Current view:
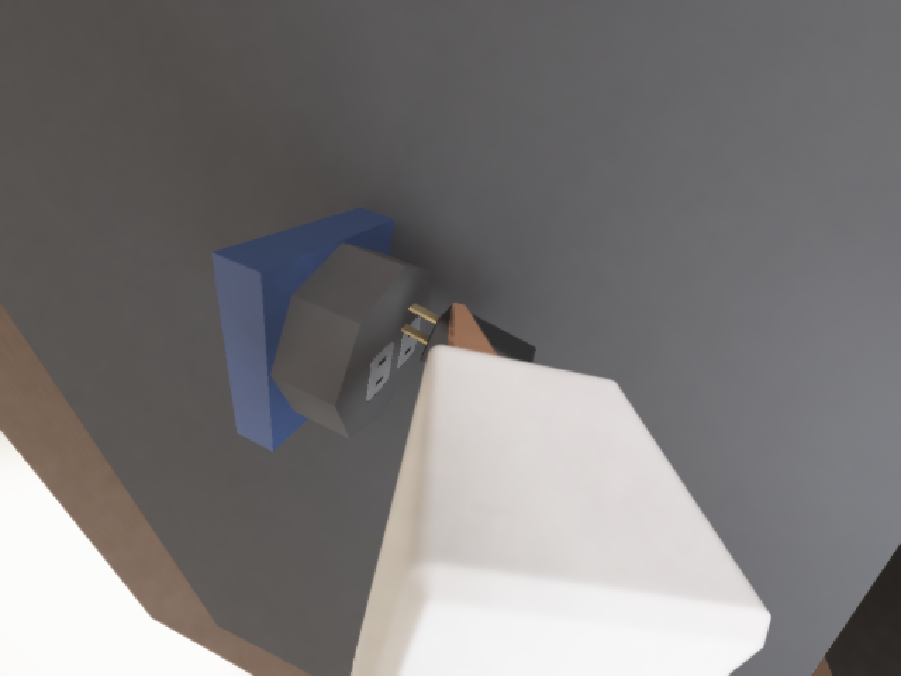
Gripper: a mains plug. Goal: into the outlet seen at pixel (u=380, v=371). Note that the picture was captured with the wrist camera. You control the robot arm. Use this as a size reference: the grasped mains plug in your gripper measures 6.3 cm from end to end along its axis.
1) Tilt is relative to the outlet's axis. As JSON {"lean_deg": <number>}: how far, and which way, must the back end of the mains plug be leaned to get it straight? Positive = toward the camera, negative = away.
{"lean_deg": 6}

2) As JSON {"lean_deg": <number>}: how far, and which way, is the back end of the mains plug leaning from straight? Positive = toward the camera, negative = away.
{"lean_deg": -6}

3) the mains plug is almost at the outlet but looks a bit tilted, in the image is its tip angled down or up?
its tip is angled up.

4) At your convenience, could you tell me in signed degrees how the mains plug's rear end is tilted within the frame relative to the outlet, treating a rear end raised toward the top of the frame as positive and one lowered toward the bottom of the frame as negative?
-6°

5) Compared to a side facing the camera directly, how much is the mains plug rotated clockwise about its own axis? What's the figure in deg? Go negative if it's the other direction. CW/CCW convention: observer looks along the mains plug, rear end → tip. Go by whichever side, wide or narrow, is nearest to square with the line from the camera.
-30

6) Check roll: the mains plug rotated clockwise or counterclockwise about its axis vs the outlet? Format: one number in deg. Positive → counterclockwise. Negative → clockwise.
-5

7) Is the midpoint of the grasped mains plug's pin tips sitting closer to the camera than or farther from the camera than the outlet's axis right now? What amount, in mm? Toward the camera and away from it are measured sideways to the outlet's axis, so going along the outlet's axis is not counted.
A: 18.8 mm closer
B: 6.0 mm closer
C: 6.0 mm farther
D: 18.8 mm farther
B

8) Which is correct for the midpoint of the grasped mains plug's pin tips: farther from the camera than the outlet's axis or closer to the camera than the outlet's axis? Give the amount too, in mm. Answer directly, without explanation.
6.0 mm closer

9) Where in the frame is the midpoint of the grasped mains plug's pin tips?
(407, 316)

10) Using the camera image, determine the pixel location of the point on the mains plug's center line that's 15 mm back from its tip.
(433, 330)

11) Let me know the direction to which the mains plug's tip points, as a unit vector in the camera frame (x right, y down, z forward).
[-0.88, -0.47, 0.11]

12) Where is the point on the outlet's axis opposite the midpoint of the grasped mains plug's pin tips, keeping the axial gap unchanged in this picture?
(386, 373)

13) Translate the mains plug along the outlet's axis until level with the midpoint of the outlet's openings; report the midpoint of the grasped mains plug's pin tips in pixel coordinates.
(401, 314)
